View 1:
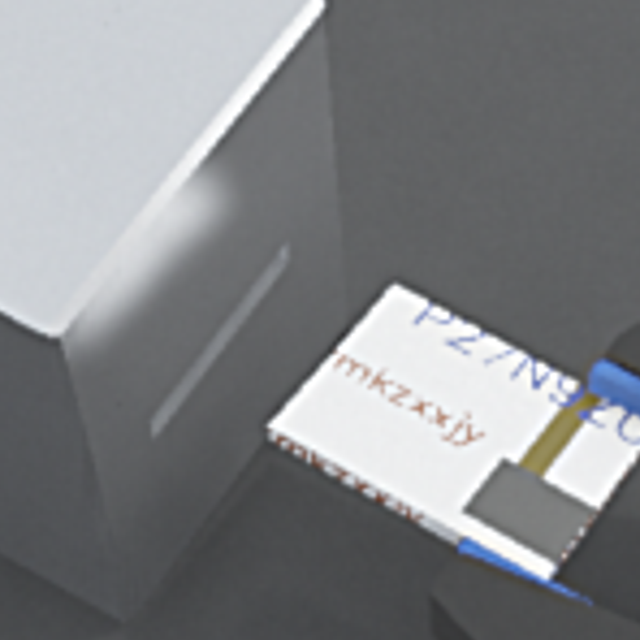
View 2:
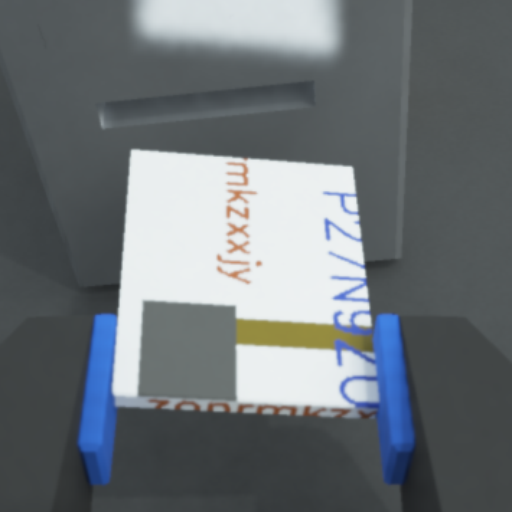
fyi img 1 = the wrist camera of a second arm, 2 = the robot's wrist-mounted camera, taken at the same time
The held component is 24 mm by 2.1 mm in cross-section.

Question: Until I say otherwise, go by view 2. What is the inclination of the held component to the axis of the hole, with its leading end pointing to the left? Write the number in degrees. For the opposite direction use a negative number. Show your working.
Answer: Leading end at (242, 164)
30 mm back along its center line: (247, 389)
If it were straight, that would be at (248, 380)
The difference has a component of 1.5 px to the left
At about 11.06 px/mm, that's 1.5 / 11.06 = 0.1 mm
Its rear end leans asin(0.1 / 30) = 0° that way
Answer: 0
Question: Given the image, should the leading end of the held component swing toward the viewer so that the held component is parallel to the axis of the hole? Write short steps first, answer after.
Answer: If it were straight, the held component would be seen about 39° from end-on
It's seen about 41° from end-on
Its rear end leans 41 - 39 = 2° away from the viewer, so its leading end points toward the viewer
Answer: no
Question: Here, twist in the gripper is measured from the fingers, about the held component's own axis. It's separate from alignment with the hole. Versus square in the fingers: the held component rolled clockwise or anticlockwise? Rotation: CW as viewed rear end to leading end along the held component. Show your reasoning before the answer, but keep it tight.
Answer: Across its leading end, its midline runs from (131, 156) to (350, 173)
Square in the fingers, that would run from (132, 166) to (351, 163)
So it's rolled about 7° clockwise
Answer: clockwise
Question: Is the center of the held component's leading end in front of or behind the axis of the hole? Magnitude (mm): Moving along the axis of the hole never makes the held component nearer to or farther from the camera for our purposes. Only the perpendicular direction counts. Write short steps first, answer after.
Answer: View 2: leading end at (242, 164), hole at (206, 105)
View 1: leading end at (332, 359), hole at (221, 339)
Let g be the gap along the axis, d the offset away from view 2's camera, and s the offset to the right in view 2
s ≈ 4.0 mm
In view 2 it looks 6.2 mm out along the axis: 0.58 g + 0.82 d - 0.02 s = 6.2
In view 1 it looks 11.2 mm out along the axis: 0.93 g + 0.3 d + 0.19 s = 11.2
Solving: g = 11.3 mm, d = -0.4 mm
Answer: 0.4 mm in front
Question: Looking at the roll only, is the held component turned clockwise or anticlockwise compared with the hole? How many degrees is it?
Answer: 12° clockwise
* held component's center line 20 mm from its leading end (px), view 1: (497, 450)
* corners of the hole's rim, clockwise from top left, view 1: (286, 242), (288, 261), (153, 439), (149, 422)
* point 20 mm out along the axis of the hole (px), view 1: (384, 424)
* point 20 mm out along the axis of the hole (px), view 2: (205, 222)
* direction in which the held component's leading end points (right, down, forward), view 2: [-0.02, -0.83, 0.56]
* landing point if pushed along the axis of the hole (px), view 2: (240, 102)
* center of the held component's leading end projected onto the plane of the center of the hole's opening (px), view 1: (242, 312)
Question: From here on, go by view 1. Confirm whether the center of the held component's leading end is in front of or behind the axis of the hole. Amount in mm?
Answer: 1.8 mm behind
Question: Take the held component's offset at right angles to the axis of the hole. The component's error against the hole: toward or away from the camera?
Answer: Away
